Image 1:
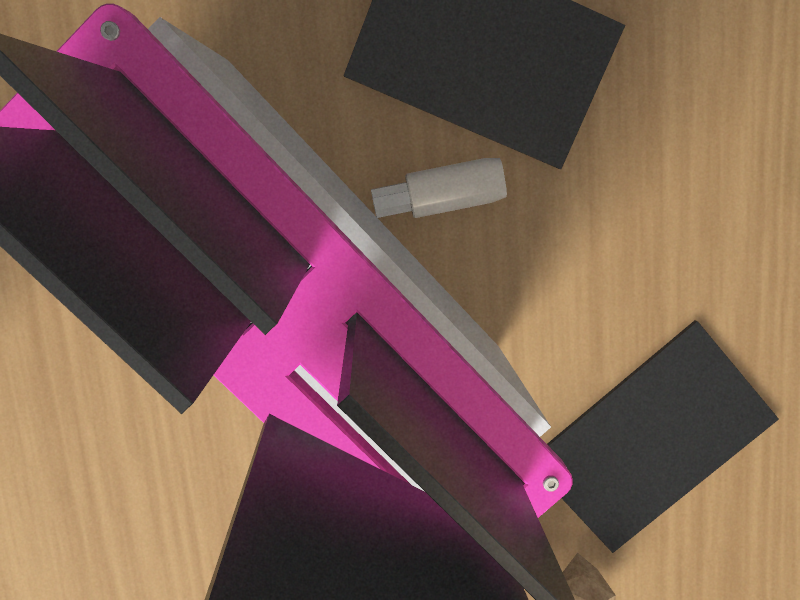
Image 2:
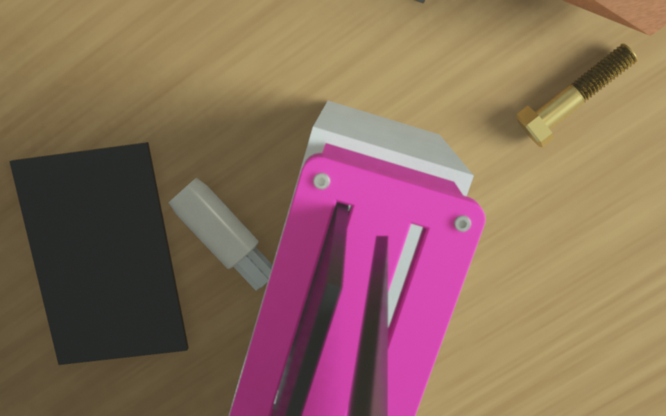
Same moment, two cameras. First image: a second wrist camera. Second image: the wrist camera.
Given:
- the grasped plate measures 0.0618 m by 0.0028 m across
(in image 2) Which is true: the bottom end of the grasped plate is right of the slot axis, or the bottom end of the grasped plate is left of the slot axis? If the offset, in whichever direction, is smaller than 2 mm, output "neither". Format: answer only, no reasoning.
neither
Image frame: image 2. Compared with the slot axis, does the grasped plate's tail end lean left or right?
Left
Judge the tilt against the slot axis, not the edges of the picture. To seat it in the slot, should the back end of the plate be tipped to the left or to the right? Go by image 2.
right
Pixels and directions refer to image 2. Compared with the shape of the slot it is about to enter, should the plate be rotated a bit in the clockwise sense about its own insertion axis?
Yes
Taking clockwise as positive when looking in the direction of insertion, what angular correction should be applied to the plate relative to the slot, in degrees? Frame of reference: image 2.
17.4°
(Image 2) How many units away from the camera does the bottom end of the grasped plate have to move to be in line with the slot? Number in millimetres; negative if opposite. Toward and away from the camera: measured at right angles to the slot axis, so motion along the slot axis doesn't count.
0
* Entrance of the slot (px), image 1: (381, 456)
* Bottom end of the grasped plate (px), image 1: (382, 476)
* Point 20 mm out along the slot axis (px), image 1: (383, 492)
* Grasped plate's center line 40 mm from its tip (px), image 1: (394, 562)
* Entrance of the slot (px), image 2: (380, 340)
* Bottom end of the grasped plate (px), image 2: (382, 359)
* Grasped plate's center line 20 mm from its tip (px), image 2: (378, 399)
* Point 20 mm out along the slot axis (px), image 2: (383, 375)
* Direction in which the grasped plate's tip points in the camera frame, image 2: [0.10, -0.22, 0.97]
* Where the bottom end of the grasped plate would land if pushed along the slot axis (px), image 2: (380, 340)
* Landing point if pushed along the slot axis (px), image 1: (381, 456)
